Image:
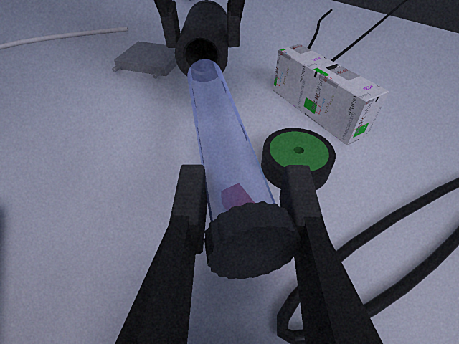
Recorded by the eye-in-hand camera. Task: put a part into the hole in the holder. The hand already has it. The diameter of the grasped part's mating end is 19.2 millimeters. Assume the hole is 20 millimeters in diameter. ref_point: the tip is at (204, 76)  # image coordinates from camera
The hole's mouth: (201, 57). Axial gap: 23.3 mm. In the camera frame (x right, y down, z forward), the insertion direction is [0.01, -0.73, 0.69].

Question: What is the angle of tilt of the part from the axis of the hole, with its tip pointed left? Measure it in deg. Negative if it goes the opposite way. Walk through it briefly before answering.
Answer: Tip at (204, 76)
50 mm back along its center line: (218, 124)
If it were straight, that would be at (195, 132)
The difference has a component of 20.4 px right
At about 2.39 px/mm, that's 20.4 / 2.39 = 8.5 mm
Its back end leans asin(8.5 / 50) = 10° that way, so its tip points left
So: 10
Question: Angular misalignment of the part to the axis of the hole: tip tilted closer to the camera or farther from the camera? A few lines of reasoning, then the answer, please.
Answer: Tip at (204, 76)
50 mm back along its center line: (218, 124)
If it were straight, that would be at (195, 132)
The difference has a component of 11.3 px closer to the camera
At about 1.9 px/mm, that's 11.3 / 1.9 = 5.9 mm
Its back end leans asin(5.9 / 50) = 7° that way, so its tip points farther from the camera
So: Farther
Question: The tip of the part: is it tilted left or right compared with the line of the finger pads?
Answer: Left
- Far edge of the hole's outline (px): (198, 72)
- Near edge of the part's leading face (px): (207, 60)
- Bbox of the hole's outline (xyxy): [185, 40, 217, 72]
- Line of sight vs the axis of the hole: 24°
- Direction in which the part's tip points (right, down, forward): [-0.18, -0.66, 0.73]
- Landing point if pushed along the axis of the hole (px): (207, 58)
